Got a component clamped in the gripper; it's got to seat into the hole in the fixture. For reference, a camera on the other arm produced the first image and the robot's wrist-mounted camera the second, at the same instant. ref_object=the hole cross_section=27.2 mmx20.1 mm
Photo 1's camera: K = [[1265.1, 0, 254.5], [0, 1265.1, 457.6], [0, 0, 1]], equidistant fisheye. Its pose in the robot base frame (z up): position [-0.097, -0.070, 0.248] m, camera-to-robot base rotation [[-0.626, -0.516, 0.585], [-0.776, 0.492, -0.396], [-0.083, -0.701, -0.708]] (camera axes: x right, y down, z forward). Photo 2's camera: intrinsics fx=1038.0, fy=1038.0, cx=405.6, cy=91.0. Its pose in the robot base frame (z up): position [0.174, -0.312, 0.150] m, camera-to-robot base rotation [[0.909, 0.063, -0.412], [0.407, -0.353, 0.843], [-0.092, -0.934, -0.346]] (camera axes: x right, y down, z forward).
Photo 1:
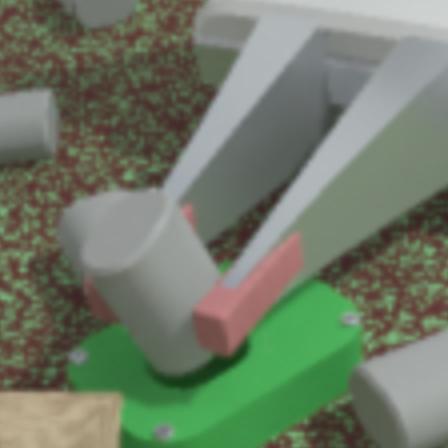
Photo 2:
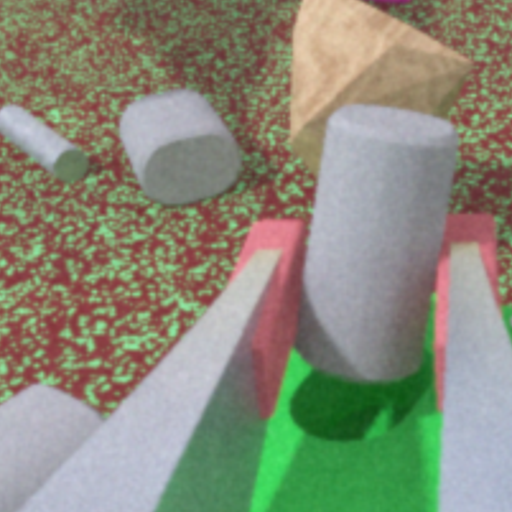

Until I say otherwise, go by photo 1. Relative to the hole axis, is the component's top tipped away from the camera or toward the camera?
toward
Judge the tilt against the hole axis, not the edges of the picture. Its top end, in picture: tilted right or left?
left
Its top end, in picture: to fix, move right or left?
right
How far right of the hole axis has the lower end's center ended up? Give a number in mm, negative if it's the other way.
0.2
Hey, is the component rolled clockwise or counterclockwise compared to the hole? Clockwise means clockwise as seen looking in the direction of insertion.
counterclockwise
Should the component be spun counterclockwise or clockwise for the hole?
Clockwise
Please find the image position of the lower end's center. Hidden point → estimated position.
[196, 334]
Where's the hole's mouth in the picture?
[198, 354]
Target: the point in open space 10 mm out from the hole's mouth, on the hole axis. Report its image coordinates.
[193, 322]
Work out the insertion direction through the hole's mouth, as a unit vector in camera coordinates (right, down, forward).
[0.08, 0.70, 0.71]
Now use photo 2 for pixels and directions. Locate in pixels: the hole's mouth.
[363, 384]
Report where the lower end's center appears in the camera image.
[357, 351]
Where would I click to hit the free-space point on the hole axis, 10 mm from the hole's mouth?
[356, 330]
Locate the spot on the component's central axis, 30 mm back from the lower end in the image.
[388, 163]
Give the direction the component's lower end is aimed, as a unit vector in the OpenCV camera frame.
[-0.16, 0.98, 0.12]
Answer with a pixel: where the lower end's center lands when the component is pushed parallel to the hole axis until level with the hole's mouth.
[362, 385]
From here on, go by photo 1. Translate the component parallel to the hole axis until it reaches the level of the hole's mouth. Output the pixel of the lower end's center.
[199, 354]
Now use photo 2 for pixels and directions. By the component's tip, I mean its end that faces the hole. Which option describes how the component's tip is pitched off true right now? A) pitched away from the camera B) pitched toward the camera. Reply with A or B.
B
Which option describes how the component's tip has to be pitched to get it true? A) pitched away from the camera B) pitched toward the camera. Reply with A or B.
A
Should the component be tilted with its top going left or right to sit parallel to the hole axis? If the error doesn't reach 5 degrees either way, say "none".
left
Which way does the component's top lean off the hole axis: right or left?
right
